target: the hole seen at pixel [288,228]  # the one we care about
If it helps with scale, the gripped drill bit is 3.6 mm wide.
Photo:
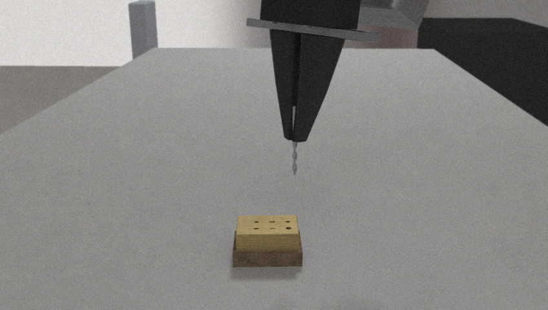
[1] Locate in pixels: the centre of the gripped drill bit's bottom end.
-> (294, 174)
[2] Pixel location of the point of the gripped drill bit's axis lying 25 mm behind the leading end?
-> (294, 140)
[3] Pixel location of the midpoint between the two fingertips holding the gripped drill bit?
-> (295, 140)
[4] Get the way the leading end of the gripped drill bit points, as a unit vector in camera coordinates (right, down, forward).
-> [0.00, 0.95, 0.32]
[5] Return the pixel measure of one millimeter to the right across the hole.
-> 1.4
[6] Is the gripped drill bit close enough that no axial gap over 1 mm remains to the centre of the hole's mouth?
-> no
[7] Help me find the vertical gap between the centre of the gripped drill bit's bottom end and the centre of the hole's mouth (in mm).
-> 41
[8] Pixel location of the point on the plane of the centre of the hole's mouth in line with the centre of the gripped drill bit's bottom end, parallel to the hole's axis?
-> (293, 226)
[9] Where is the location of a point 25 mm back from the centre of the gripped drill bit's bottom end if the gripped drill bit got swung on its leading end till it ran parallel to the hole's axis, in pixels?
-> (294, 140)
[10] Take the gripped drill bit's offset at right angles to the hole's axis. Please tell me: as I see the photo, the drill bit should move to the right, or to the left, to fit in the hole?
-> To the left
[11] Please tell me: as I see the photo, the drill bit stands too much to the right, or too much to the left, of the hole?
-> Too much to the right
